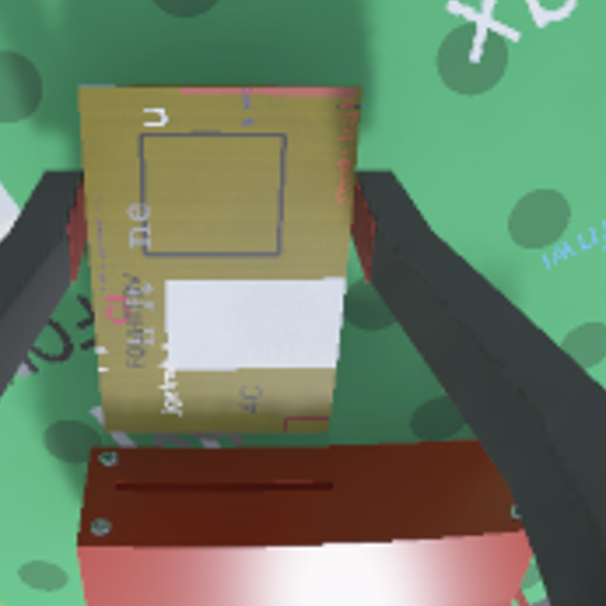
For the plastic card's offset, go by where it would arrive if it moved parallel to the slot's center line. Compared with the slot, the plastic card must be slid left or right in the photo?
Right
